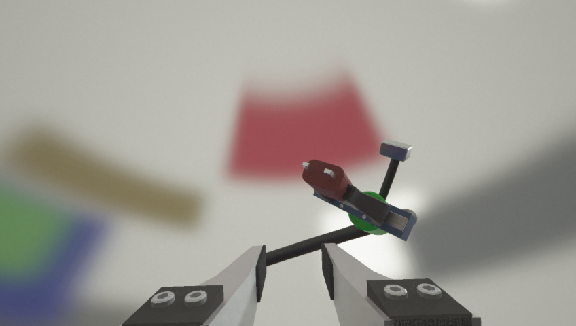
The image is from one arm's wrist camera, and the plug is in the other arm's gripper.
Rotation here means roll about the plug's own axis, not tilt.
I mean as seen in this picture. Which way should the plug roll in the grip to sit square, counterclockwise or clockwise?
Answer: Clockwise

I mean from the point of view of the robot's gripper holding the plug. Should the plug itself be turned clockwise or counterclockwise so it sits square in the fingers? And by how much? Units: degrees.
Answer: Counterclockwise, 5°
